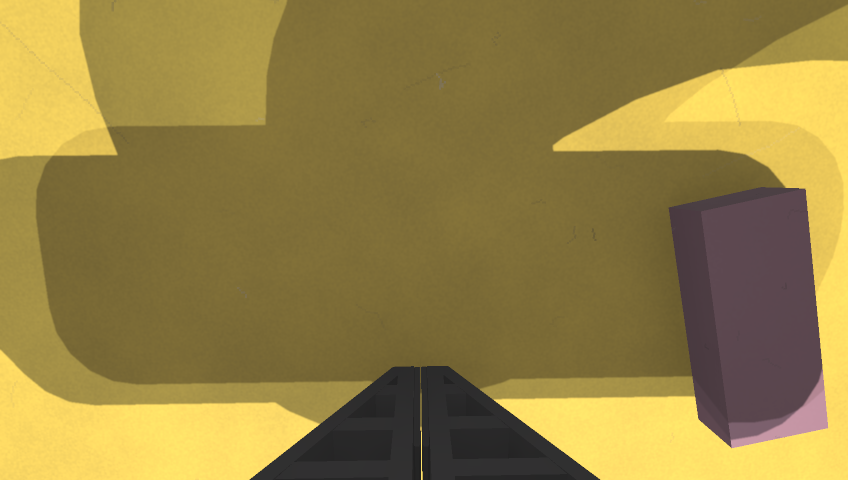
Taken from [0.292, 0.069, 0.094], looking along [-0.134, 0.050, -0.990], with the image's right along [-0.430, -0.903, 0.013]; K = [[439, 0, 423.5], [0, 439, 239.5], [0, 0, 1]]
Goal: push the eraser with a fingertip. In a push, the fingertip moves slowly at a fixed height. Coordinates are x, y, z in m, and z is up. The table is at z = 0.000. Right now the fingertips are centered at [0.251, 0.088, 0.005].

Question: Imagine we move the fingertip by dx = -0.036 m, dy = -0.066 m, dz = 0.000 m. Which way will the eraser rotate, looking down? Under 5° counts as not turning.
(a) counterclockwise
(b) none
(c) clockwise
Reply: a

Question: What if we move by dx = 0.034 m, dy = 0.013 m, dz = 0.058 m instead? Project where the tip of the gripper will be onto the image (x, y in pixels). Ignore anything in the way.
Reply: [73, 445]

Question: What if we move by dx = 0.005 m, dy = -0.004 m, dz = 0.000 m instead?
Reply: [425, 362]

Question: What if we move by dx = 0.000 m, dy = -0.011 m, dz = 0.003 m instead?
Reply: [467, 375]
